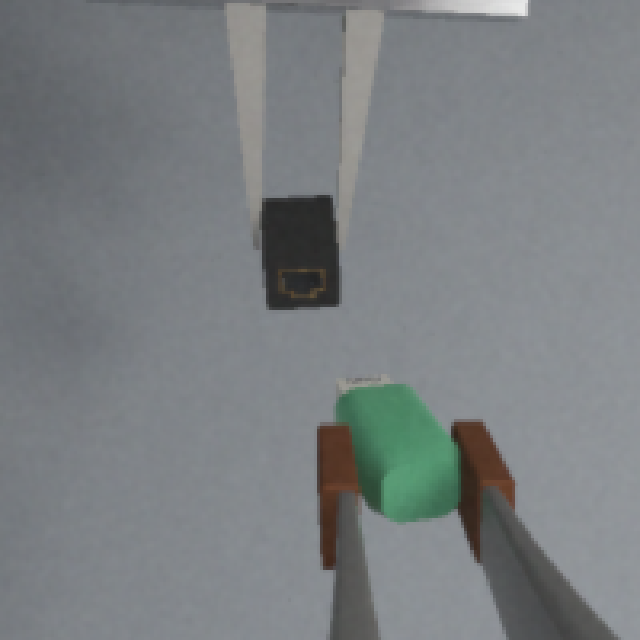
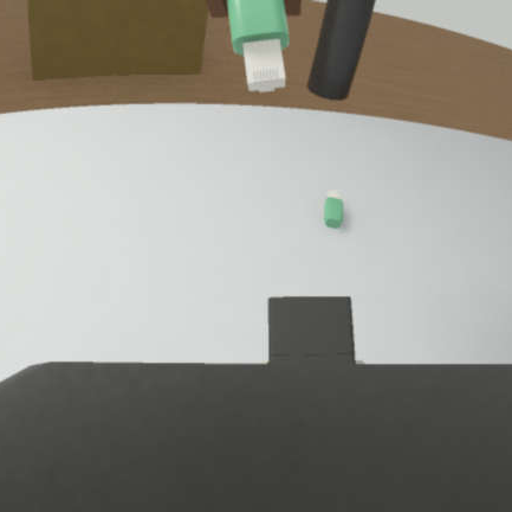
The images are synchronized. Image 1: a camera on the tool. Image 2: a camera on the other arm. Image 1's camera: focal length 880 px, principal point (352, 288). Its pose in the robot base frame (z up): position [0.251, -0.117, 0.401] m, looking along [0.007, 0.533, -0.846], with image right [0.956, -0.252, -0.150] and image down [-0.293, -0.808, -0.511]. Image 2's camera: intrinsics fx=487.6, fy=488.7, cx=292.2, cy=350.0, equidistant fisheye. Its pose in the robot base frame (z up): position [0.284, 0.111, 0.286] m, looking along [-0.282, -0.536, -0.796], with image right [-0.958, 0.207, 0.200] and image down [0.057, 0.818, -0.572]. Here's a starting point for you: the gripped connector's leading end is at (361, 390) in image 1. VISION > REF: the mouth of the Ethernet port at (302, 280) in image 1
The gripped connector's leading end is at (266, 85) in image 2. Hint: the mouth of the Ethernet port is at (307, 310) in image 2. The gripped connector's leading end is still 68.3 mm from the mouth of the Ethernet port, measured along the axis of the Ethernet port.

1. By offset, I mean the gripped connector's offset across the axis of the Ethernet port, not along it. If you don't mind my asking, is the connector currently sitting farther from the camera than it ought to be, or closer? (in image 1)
closer
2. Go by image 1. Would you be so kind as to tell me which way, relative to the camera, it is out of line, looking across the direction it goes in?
Toward the camera
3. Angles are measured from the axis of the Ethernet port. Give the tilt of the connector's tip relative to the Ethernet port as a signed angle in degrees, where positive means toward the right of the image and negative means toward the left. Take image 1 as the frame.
-8°
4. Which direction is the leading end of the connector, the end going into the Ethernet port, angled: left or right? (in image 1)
left
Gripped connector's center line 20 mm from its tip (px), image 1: (382, 426)
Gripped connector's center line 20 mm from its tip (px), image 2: (259, 32)
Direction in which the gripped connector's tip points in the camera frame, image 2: [0.13, 0.98, 0.14]
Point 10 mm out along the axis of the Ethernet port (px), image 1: (303, 301)
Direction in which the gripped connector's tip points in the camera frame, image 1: [-0.20, -0.25, 0.95]
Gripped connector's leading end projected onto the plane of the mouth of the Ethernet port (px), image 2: (267, 280)
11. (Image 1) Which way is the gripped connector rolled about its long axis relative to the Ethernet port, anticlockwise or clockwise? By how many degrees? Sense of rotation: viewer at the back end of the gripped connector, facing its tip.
2° clockwise
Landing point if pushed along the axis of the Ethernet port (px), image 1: (338, 218)
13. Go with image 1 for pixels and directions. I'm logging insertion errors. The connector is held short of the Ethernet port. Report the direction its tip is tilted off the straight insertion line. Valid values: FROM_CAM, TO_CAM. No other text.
FROM_CAM
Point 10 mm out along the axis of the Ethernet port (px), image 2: (306, 278)
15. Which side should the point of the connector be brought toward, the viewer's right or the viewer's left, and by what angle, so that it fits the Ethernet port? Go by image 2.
The viewer's left, 6°
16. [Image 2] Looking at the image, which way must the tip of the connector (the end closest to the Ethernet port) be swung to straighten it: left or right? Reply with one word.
left
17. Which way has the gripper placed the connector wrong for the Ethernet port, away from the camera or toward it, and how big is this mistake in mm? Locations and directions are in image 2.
Toward the camera, 21.8 mm.
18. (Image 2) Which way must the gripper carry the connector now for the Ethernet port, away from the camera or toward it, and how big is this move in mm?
Away from the camera, 21.8 mm.
